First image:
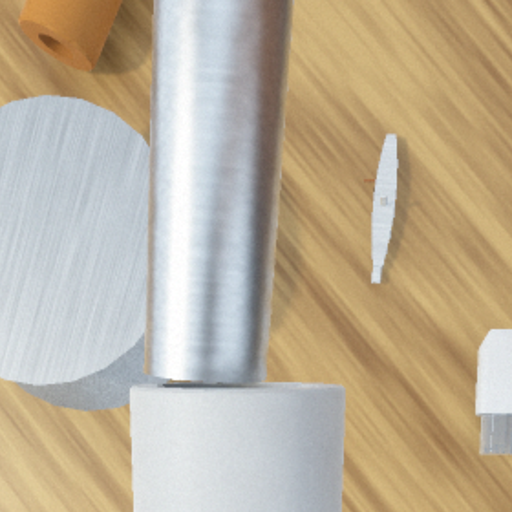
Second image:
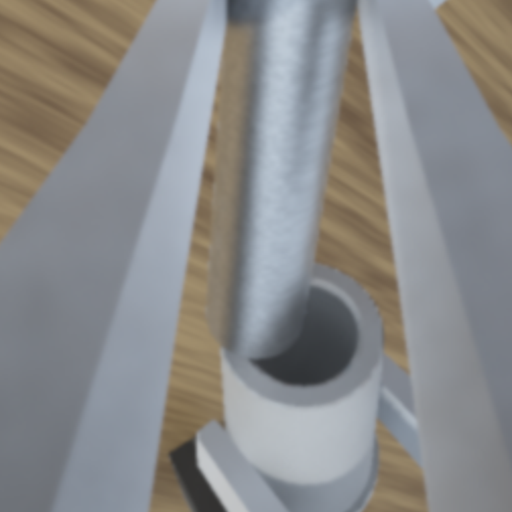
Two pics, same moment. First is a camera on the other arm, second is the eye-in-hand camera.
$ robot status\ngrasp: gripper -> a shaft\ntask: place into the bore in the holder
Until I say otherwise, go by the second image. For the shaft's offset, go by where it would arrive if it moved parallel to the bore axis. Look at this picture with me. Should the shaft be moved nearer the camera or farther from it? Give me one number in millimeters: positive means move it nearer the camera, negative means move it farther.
+3 mm
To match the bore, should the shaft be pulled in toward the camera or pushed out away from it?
Pulled in
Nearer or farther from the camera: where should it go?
nearer
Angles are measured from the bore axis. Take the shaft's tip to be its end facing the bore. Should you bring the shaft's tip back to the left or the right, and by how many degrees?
The right, 5.0°
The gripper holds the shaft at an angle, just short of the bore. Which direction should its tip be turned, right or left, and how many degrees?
Right, 5.0 degrees
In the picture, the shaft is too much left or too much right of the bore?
Too much left
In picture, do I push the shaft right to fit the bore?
Yes
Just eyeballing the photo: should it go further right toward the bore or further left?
It should go further right.
